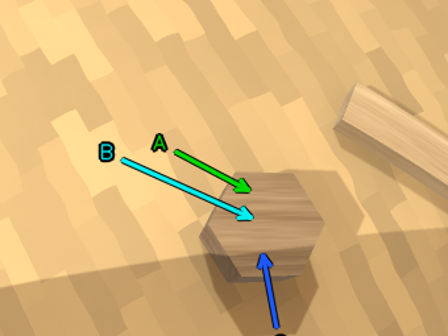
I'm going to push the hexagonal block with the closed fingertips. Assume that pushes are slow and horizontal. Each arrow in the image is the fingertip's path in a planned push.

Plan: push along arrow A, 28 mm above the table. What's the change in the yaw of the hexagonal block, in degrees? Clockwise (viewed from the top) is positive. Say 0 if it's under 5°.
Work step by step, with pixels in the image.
The push goes from [176, 152] to [247, 190].
In the image, it goes mostly right.
The center of mass is at [259, 230]. Projected to the push's height, it's at [265, 225].
The push's line passes above the center of mass.
Pushing right, above the center of mass, turns it clockwise.
Answer: 8
